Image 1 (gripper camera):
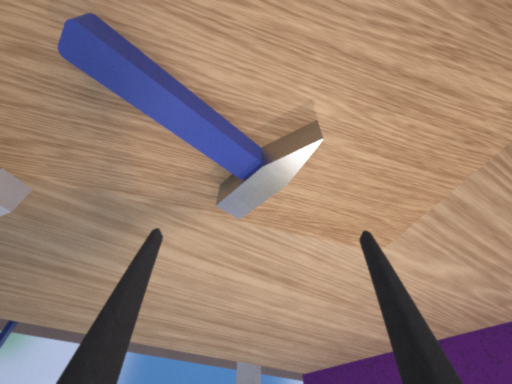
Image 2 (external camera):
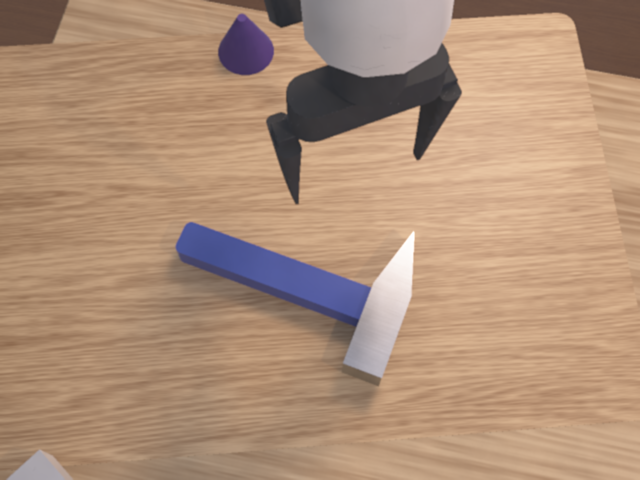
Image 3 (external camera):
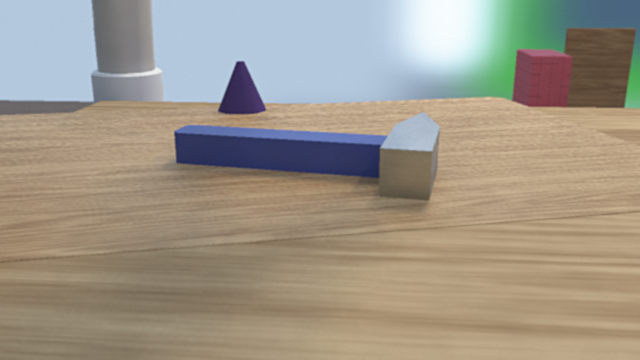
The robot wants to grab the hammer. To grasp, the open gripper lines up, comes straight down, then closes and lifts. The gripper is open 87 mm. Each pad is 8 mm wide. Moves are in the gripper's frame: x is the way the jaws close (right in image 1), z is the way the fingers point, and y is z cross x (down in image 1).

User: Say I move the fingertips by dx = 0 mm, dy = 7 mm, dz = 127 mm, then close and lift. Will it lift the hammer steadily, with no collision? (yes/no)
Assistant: no

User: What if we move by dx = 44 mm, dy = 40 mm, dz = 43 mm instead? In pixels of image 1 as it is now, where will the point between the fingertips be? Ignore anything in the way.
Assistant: [326, 219]

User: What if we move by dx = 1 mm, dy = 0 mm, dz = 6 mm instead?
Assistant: [261, 222]

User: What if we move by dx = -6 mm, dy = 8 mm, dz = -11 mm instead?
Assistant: [246, 265]
